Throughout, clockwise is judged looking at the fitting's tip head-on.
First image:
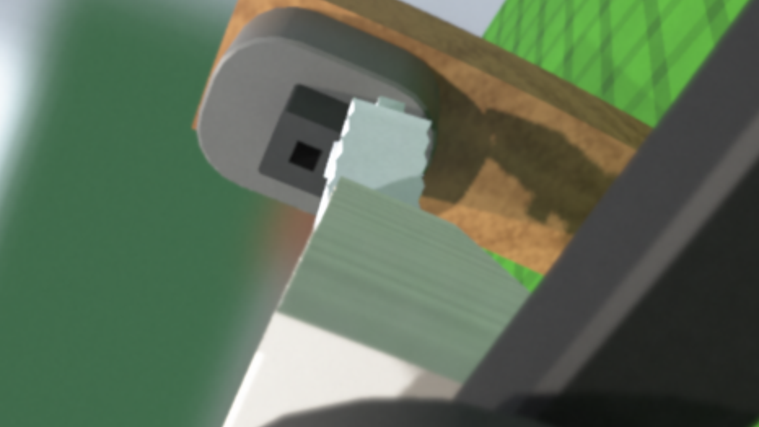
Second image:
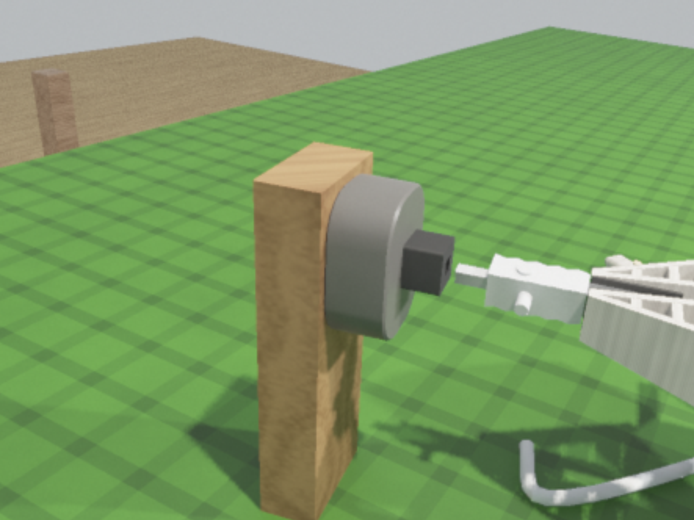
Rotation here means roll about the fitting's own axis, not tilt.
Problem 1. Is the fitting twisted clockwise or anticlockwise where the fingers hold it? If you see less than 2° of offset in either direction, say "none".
clockwise

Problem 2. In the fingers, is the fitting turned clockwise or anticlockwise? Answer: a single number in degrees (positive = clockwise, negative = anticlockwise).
+7.6
